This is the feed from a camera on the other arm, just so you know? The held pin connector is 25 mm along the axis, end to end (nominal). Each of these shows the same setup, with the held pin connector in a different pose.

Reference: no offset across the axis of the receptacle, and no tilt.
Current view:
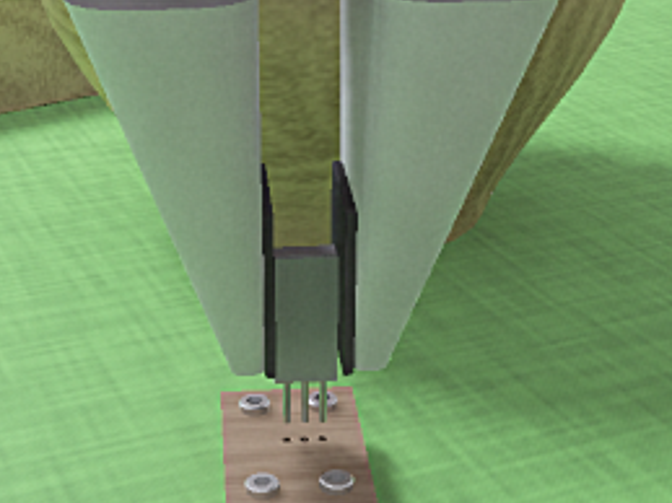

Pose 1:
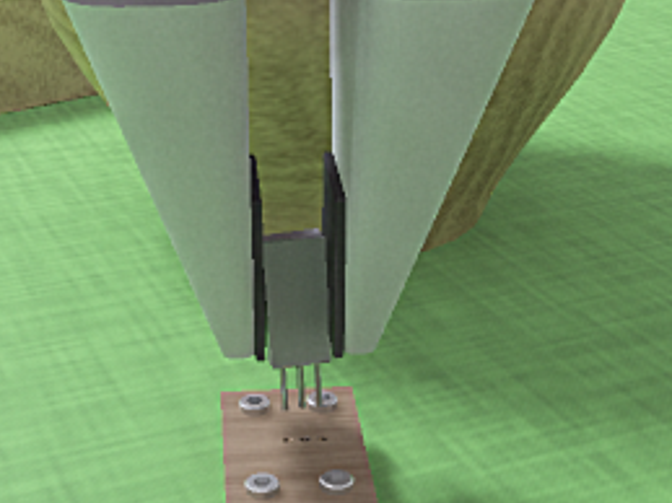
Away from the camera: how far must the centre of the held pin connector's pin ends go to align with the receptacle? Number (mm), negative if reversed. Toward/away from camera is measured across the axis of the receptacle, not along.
-6

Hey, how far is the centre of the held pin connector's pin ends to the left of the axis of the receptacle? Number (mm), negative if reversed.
0

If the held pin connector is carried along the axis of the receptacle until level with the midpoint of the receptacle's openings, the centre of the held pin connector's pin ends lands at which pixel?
[302, 417]

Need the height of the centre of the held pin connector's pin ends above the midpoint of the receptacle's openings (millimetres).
2
